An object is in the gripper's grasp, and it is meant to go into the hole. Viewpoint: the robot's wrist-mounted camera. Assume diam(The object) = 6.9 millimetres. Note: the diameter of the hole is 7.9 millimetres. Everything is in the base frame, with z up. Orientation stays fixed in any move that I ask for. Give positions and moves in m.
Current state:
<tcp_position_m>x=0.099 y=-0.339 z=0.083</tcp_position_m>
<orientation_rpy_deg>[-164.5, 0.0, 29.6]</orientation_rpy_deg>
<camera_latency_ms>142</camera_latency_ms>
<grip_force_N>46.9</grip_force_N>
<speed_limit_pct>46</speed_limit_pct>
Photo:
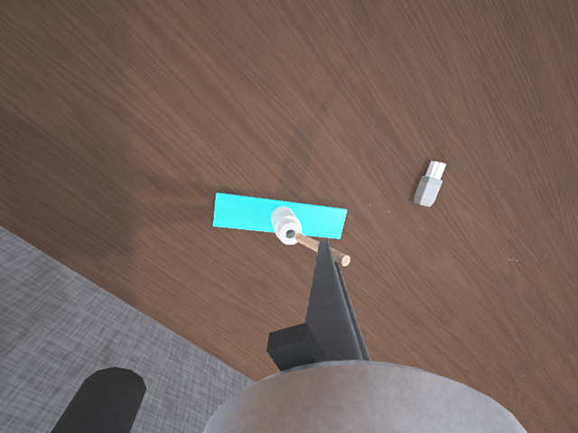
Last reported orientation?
[-164.5, 0.0, 29.6]
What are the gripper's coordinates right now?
x=0.099 y=-0.339 z=0.083
